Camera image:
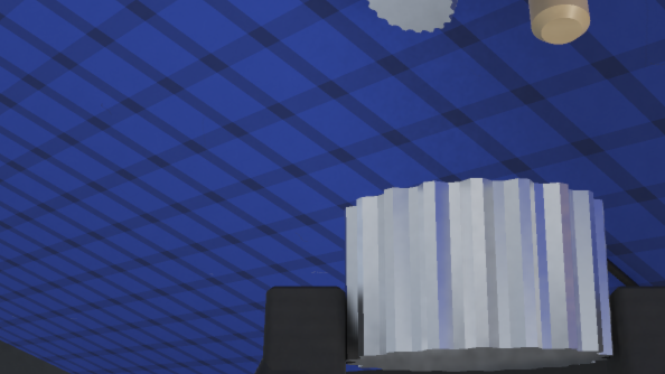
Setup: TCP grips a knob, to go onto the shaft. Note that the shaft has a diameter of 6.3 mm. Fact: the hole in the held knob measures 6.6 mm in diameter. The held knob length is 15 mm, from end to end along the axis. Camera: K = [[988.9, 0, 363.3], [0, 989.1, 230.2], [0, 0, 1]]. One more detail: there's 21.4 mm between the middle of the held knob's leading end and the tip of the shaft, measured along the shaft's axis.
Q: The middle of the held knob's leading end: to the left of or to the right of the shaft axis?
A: Left
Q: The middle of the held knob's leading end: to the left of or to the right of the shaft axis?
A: Left
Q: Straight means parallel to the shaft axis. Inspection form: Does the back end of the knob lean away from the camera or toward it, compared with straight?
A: The back end leans 16° away from the camera.
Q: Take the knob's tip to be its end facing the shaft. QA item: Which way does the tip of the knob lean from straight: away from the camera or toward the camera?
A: The tip leans 16° toward the camera.
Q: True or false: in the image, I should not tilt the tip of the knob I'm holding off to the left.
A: False
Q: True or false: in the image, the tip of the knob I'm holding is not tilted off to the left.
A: True
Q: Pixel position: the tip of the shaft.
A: [561, 31]
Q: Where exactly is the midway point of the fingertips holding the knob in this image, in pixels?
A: [475, 300]
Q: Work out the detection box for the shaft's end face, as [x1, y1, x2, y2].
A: [541, 17, 581, 44]
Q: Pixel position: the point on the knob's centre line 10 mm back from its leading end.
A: [475, 312]
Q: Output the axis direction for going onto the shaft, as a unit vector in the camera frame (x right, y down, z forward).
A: [0.00, -0.87, 0.48]
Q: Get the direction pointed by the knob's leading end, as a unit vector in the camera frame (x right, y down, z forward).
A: [-0.01, -0.98, 0.22]
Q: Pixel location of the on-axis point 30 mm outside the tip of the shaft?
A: [592, 280]
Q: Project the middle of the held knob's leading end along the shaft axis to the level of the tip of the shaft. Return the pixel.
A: [461, 44]
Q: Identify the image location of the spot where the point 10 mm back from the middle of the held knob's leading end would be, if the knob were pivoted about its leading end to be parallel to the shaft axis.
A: [477, 303]
